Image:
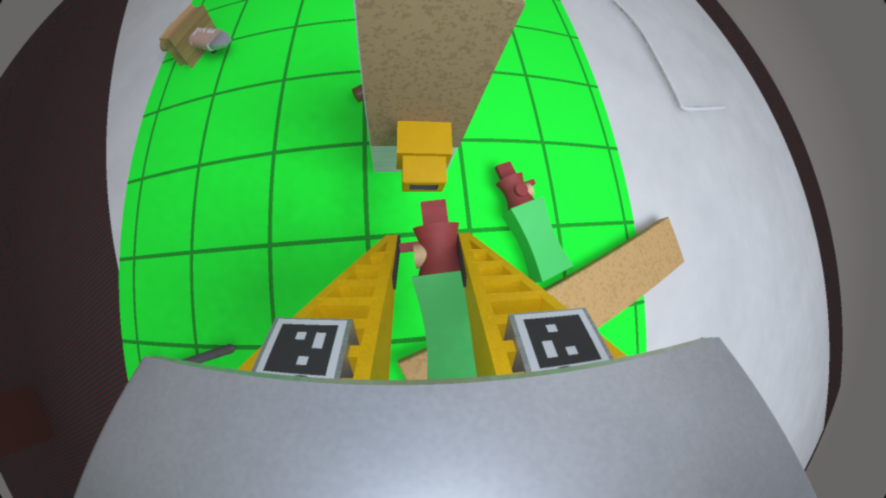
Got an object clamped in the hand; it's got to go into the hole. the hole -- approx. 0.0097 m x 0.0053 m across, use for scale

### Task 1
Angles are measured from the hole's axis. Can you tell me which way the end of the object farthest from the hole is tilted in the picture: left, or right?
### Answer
Right

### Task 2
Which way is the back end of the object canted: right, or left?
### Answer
It's canted right.

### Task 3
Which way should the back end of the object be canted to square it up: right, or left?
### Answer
It should be canted left.

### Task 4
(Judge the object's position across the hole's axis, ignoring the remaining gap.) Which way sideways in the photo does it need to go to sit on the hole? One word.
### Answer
left

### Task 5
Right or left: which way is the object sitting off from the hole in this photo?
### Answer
right

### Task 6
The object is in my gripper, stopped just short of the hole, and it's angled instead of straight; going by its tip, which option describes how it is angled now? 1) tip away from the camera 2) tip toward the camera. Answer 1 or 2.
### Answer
2

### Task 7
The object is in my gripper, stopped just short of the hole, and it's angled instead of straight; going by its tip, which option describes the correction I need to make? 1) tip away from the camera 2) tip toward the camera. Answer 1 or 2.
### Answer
1

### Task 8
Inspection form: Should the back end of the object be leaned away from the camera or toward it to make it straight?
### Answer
The back end should be leaned 4° toward the camera.
